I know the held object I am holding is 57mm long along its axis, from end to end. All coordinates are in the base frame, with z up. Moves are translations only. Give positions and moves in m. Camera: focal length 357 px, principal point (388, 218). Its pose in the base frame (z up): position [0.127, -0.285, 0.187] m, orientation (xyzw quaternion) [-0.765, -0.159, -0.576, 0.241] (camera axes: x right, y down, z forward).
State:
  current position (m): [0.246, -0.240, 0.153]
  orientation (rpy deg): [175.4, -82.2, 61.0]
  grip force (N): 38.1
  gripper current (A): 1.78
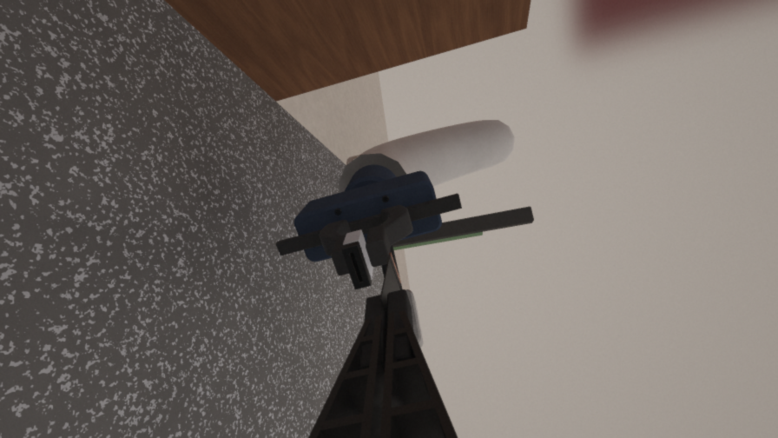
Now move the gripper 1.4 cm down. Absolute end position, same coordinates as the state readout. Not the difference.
[0.246, -0.240, 0.139]

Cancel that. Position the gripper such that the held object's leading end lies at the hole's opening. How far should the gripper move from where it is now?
[-0.003, 0.002, -0.019]
